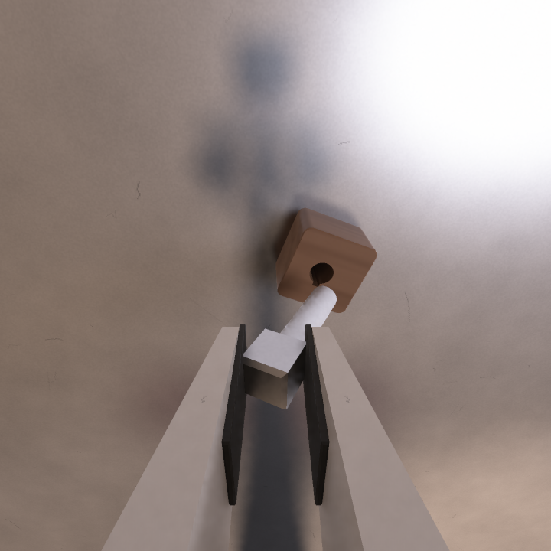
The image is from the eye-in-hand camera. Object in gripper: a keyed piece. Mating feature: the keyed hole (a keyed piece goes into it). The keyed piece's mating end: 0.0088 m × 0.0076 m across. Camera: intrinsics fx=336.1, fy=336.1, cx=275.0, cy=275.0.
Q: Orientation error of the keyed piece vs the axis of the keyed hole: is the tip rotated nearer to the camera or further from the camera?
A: Further
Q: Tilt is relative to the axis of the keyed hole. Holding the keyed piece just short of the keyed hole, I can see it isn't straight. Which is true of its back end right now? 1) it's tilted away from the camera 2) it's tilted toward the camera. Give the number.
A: 2
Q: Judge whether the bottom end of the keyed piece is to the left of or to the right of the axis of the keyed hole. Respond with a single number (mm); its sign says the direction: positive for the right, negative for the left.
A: -1.2
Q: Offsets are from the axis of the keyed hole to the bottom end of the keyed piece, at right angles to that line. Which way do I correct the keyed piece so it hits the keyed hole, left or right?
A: right
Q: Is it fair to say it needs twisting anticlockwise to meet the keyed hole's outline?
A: No
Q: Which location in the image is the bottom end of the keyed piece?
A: (324, 297)
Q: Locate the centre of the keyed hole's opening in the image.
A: (321, 273)
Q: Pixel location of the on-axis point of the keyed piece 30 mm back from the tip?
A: (279, 360)
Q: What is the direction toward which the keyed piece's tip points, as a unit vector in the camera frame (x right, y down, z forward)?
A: [0.45, -0.43, 0.78]
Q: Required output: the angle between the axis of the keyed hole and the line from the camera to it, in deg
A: 31°
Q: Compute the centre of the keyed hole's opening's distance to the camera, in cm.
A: 11.2 cm
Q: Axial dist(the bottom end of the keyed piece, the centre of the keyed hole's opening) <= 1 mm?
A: No
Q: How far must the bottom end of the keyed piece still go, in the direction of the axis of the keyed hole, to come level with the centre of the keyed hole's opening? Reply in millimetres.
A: 12.8 mm
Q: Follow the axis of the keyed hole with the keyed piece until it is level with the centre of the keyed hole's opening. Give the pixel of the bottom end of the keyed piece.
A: (318, 275)
